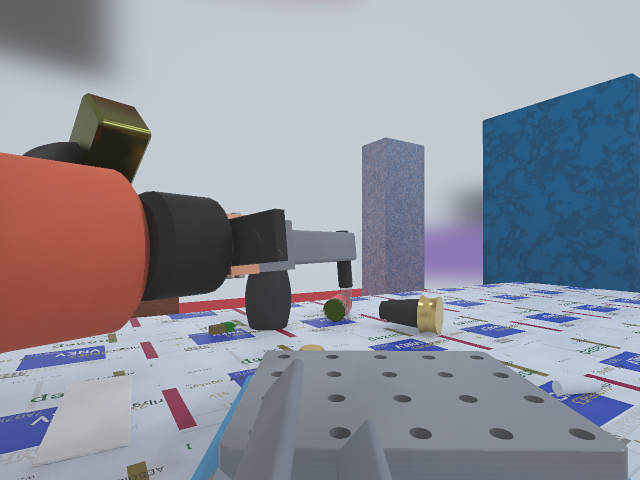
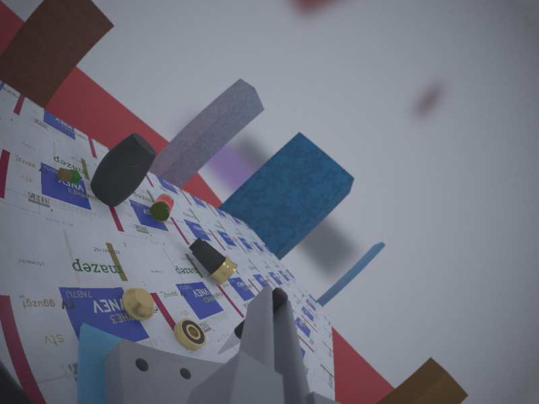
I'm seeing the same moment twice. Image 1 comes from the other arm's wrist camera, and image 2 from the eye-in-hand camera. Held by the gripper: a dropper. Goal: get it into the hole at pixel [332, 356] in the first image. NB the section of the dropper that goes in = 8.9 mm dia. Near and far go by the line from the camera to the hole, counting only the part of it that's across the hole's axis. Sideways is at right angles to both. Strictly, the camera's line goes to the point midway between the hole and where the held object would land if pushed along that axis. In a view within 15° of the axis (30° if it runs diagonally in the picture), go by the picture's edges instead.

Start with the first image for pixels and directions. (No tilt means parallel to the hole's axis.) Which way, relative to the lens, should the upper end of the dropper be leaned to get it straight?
Toward the lens
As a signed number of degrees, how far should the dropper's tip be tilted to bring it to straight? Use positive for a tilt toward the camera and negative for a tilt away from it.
-3°
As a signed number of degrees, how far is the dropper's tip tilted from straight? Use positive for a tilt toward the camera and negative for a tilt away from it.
+3°
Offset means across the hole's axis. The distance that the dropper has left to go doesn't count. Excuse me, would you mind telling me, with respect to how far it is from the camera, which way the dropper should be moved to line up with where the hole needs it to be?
Nearer the camera
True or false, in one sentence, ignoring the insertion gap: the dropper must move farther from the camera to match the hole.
False, it must not move farther from the camera.
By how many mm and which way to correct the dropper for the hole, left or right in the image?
11 mm left
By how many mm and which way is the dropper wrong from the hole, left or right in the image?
11 mm right
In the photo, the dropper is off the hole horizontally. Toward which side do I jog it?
The left side
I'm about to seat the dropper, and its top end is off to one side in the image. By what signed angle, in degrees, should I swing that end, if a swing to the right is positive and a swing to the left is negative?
5°
